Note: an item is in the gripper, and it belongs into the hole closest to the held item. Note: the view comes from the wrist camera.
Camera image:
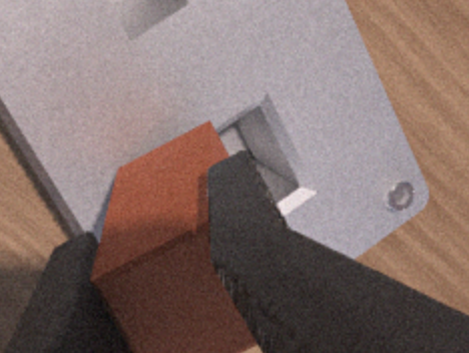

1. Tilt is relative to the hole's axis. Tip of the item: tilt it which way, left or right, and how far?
23.0° to the left
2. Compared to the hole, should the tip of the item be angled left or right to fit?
Left.
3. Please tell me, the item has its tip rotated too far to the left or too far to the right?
Too far to the right.
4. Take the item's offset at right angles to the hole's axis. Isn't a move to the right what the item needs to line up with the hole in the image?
Yes
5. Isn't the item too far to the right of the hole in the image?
No
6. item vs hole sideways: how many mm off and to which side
10.5 mm, left
